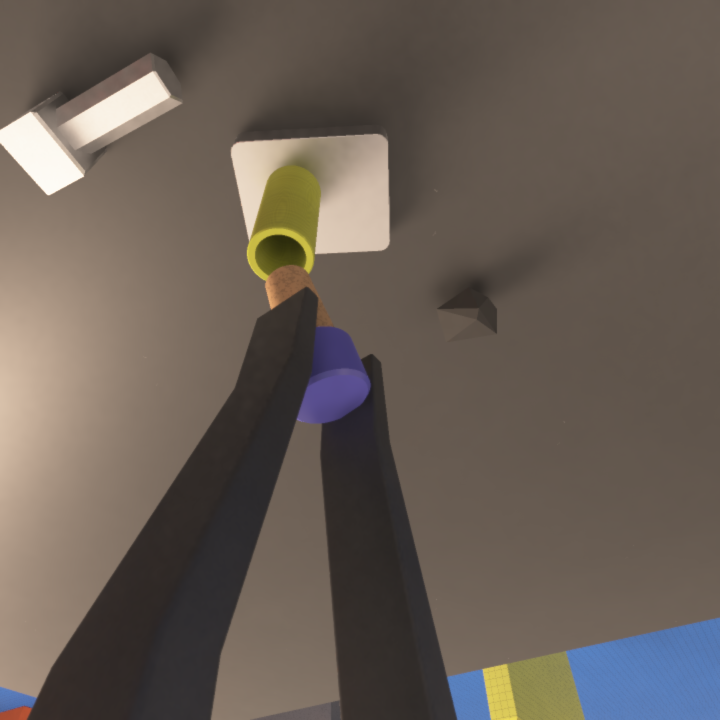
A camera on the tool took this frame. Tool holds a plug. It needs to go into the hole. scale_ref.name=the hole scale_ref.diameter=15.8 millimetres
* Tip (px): [287, 282]
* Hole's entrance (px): [280, 257]
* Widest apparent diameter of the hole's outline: 52 px
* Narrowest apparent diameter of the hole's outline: 44 px
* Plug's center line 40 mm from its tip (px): [327, 391]
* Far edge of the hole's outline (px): [277, 278]
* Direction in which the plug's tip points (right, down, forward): [-0.32, -0.74, 0.59]
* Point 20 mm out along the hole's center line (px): [273, 294]
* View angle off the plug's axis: 44°
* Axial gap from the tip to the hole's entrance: 15.0 mm
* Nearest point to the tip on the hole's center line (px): [275, 284]
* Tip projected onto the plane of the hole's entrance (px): [292, 255]
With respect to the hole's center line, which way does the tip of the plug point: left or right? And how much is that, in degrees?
Left, 20°
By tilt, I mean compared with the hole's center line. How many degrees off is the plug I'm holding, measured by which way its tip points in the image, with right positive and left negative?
-20°
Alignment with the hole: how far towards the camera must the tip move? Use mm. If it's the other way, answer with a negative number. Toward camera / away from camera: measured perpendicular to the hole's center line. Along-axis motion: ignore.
-1.5
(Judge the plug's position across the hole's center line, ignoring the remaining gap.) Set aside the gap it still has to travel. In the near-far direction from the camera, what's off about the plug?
It's too near the camera.
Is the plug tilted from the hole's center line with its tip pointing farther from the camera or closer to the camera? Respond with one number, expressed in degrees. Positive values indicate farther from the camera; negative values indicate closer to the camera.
-5
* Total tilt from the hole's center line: 21°
